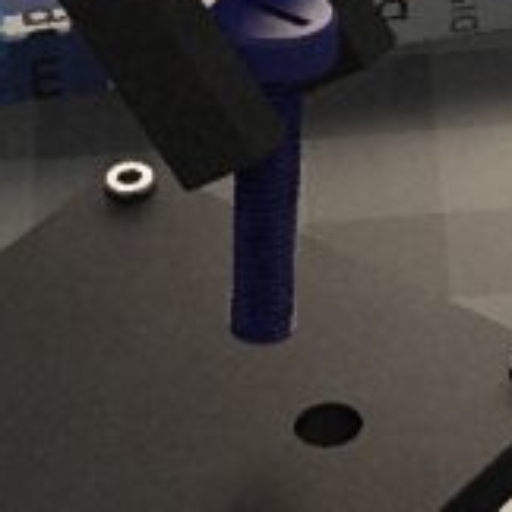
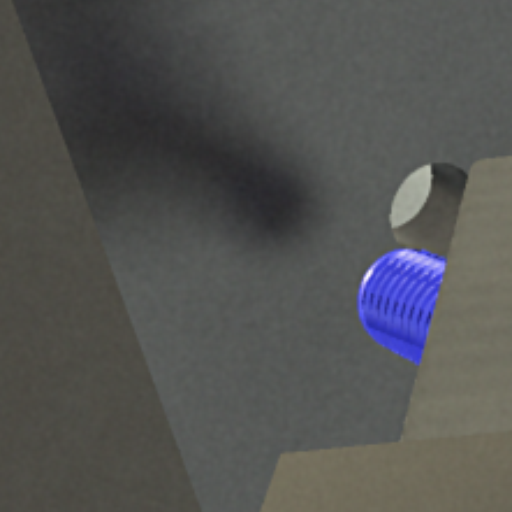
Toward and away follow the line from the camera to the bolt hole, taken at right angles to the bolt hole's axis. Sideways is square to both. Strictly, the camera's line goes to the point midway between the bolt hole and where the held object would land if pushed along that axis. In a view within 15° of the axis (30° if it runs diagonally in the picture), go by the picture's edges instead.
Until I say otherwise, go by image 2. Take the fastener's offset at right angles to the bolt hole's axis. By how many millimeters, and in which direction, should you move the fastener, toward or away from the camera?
5.6 mm away from the camera

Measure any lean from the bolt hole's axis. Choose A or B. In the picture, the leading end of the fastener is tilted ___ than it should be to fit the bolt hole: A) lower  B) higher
A

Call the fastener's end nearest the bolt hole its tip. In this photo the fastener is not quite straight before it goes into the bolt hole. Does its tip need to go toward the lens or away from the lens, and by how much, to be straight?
Toward the lens, 7°

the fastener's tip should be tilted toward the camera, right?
yes

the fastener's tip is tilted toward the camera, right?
no

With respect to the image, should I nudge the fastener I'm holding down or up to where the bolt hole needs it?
up

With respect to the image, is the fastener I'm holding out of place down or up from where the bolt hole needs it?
down

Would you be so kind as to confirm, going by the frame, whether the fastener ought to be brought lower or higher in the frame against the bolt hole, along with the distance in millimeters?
Higher, 7.1 mm
